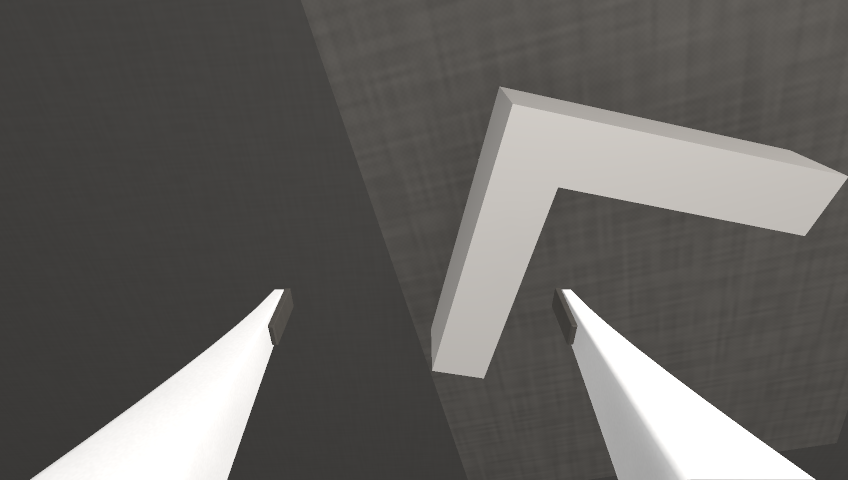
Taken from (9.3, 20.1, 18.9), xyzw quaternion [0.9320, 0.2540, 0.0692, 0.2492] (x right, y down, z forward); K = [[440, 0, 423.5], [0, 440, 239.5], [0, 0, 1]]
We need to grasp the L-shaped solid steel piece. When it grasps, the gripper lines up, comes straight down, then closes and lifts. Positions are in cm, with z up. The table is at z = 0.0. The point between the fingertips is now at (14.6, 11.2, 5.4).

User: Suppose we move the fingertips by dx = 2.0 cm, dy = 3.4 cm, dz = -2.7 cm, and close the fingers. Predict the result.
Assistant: It slips out of the fingers as they lift.

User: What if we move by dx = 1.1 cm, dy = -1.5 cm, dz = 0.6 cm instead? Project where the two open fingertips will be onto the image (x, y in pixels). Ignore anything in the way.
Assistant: (299, 344) and (553, 344)

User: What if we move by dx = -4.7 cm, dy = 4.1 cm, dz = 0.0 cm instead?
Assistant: (201, 147) and (517, 148)
